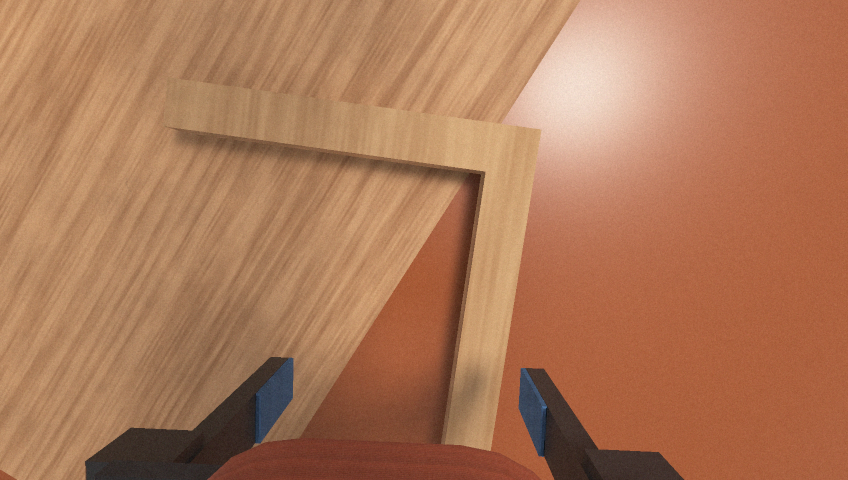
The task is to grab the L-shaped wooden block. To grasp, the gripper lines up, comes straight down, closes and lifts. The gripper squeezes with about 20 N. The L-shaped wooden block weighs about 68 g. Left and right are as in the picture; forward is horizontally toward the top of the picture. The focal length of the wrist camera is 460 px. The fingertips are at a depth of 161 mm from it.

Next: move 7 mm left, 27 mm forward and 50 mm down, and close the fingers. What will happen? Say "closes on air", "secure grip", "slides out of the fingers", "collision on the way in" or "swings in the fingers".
collision on the way in
